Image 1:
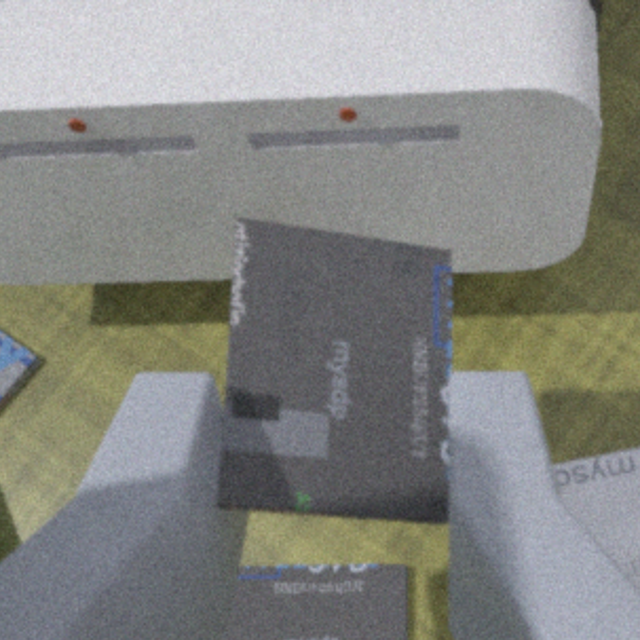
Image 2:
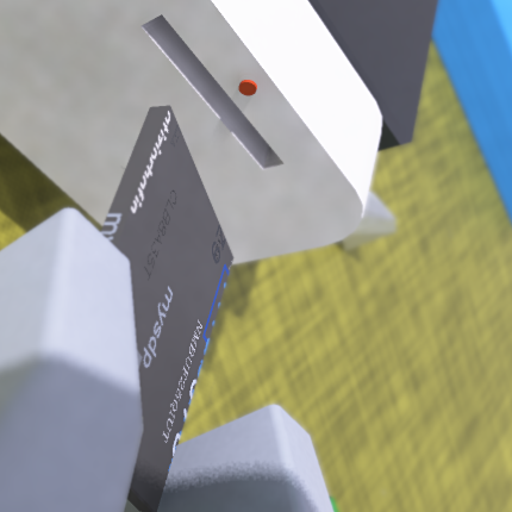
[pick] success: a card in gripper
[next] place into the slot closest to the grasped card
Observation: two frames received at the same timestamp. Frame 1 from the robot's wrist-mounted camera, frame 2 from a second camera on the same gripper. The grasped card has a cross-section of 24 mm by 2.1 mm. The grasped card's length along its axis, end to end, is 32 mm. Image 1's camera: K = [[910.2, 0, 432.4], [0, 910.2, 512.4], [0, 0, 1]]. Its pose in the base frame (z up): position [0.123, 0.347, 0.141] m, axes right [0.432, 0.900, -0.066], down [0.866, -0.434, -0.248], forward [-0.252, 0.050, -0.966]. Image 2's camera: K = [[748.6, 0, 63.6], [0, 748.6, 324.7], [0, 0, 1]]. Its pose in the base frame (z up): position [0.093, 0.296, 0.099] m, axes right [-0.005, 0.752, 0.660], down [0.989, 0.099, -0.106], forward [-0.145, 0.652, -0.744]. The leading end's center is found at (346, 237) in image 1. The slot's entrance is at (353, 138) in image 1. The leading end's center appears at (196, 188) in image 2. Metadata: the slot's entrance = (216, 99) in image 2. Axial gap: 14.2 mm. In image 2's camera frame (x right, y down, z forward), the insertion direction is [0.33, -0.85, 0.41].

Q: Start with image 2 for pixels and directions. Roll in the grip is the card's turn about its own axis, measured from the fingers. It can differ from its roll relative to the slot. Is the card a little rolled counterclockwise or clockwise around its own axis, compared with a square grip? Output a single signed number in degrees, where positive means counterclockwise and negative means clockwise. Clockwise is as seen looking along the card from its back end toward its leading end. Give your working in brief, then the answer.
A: Across its leading end, its midline runs from (187, 189) to (206, 188)
Square in the fingers, that would run from (188, 190) to (204, 186)
So it's rolled about 17° clockwise
Final answer: -17
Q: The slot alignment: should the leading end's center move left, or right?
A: Left
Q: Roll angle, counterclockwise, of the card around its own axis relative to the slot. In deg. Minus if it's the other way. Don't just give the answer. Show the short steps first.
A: Across its leading end, its midline runs from (187, 189) to (206, 188)
Matched to the slot, that would run from (189, 191) to (204, 186)
So it's rolled about 19° clockwise
Final answer: -19
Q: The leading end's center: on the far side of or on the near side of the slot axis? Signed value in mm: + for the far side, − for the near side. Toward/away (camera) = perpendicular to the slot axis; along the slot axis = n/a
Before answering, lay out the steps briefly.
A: Image 2: leading end at (196, 188), slot at (216, 99)
Image 1: leading end at (346, 237), slot at (353, 138)
Let g be the gap along the axis, d the offset away from image 2's camera, and s the offset to the right in image 2
s ≈ 1.1 mm
In image 2 it looks 9.2 mm out along the axis: 0.72 g + 0.69 d - 0.01 s = 9.2
In image 1 it looks -0.5 mm across the axis (right is positive): 0.78 d + 0.63 s = -0.5
Solving: g = 14.3 mm, d = -1.5 mm
Final answer: -1.5
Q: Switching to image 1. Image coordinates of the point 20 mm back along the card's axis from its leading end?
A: (340, 406)
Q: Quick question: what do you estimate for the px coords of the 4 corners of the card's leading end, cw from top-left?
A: (237, 215), (451, 248), (446, 258), (235, 226)
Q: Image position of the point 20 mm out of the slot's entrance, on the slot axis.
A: (349, 292)
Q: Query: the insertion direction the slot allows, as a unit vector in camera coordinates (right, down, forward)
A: [0.00, -0.97, 0.25]
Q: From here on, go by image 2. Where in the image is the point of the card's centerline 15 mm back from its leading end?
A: (156, 306)
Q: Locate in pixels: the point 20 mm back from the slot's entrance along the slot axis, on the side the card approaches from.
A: (169, 236)
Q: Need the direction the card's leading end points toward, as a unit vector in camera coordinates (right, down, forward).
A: [0.34, -0.85, 0.41]
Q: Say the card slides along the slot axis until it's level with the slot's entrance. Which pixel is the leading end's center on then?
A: (229, 92)
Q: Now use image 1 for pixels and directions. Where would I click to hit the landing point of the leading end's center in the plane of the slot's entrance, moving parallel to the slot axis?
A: (349, 127)
